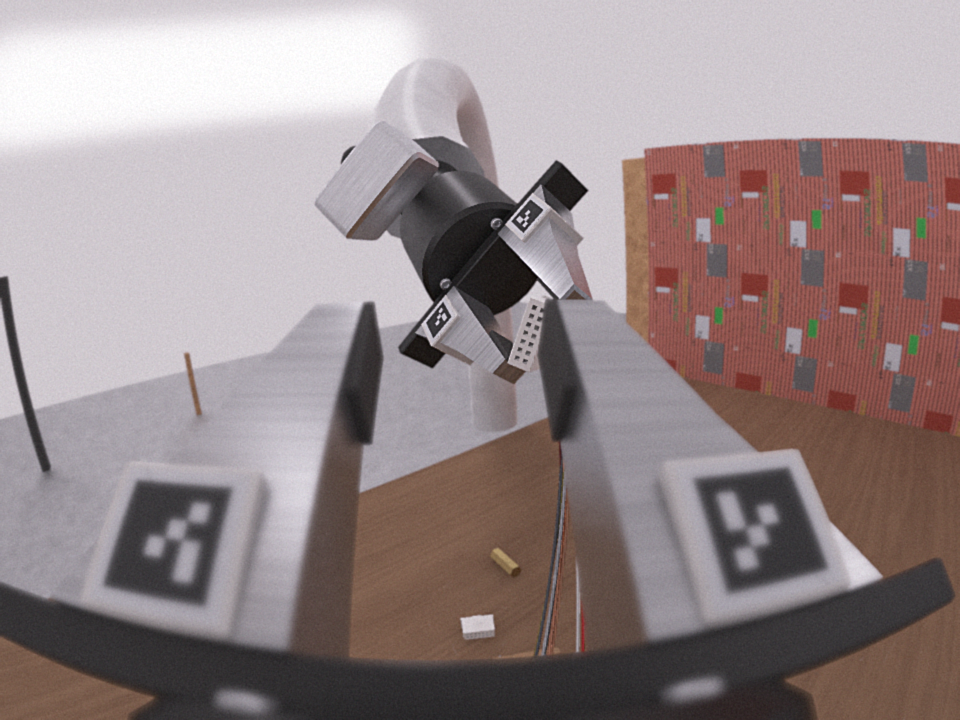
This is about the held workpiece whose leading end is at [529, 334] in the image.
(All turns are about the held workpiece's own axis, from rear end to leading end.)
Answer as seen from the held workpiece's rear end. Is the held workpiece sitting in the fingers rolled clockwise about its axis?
Yes
